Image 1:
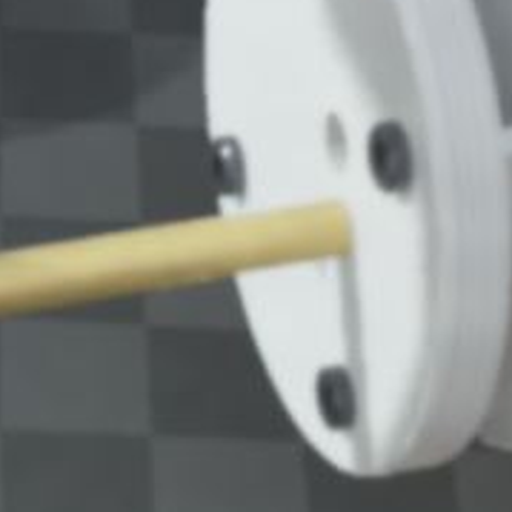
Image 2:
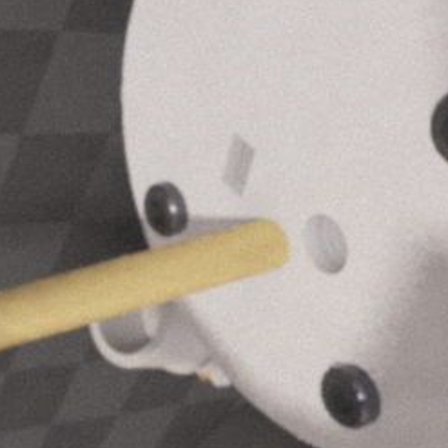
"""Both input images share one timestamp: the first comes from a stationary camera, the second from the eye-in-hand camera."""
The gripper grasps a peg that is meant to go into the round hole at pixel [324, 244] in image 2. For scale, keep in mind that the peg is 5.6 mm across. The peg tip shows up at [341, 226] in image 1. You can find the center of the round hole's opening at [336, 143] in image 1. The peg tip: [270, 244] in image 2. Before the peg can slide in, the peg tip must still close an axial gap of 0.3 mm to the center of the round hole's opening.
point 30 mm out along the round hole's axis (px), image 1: [30, 188]
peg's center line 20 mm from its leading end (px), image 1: [138, 261]
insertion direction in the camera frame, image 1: [0.97, -0.15, 0.19]
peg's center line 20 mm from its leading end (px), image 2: [106, 290]
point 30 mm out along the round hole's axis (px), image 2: [64, 330]
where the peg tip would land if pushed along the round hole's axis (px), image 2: [272, 243]
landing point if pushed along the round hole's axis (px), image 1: [343, 226]

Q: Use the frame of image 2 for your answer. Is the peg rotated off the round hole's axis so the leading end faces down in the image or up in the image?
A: down

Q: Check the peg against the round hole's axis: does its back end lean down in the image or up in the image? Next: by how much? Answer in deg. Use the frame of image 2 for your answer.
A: 2 degrees up

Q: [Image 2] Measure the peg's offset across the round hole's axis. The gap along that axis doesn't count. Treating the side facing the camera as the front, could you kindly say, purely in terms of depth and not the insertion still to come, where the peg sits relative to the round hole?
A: Behind it

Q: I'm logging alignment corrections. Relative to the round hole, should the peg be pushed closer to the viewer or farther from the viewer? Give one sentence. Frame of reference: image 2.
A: It should be pushed closer to the viewer.

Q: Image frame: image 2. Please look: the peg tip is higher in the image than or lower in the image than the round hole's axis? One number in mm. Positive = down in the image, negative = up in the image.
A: -1.8

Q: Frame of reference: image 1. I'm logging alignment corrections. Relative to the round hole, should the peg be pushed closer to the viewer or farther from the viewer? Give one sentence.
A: It should be pushed closer to the viewer.

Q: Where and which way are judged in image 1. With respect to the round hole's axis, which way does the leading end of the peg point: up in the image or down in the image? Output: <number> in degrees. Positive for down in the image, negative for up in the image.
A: -1

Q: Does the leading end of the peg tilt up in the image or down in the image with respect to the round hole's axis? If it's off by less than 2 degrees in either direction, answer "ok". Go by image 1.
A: ok
